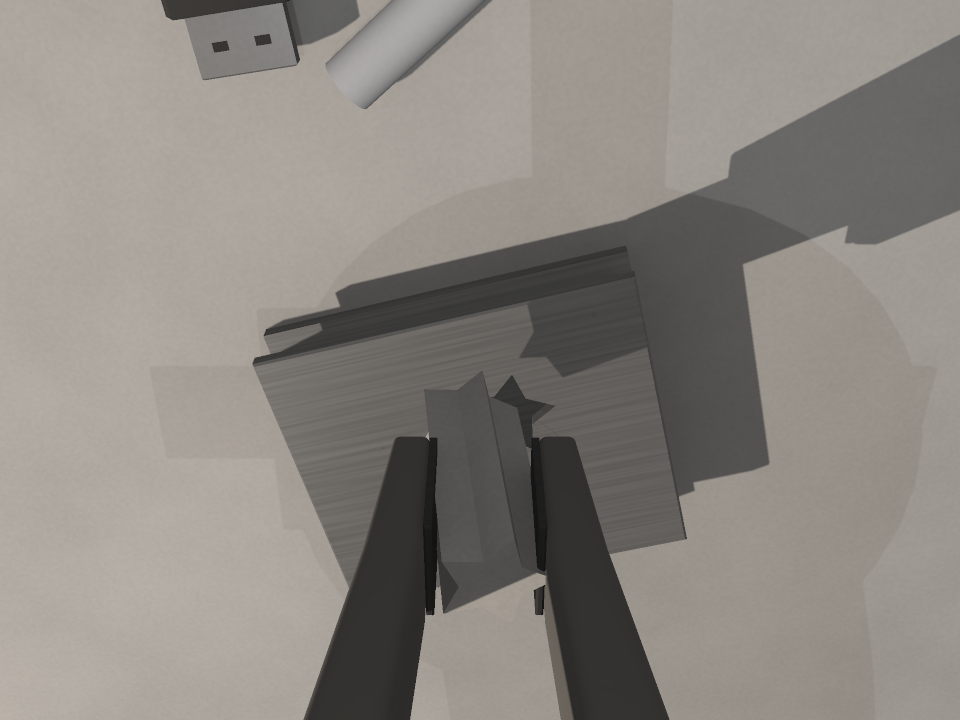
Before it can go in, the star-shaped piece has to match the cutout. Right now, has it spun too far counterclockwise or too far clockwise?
clockwise
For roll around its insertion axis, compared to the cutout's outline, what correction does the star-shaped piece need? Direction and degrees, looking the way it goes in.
Counterclockwise 14.4°
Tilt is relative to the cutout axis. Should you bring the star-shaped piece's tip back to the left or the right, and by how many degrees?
The right, 6.1°
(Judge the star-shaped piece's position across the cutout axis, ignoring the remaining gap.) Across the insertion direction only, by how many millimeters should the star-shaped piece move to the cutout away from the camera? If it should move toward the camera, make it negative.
+8 mm
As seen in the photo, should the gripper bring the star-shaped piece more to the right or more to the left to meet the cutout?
It should bring it more to the right.
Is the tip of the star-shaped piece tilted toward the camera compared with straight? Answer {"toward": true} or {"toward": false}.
{"toward": true}
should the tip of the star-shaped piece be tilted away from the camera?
yes
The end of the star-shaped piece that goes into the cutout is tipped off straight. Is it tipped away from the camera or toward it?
toward
